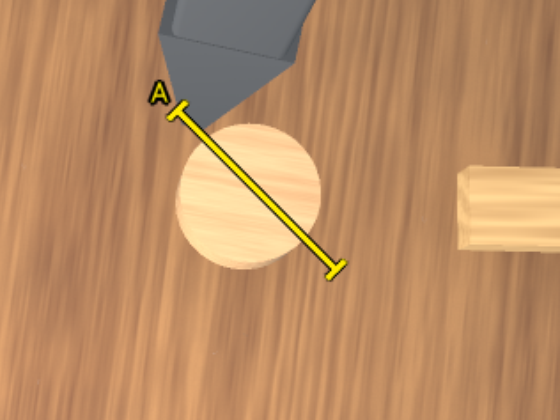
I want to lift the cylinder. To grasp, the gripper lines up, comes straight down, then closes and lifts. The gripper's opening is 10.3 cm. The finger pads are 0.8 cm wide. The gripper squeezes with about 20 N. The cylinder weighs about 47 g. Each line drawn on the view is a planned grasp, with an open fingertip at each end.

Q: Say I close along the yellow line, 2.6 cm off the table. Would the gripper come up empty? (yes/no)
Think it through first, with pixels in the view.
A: Open fingertips: (177, 110) and (336, 269)
Way in: clear.
Between the pads: nothing. They close 0.2 cm short of it.
Answer: yes
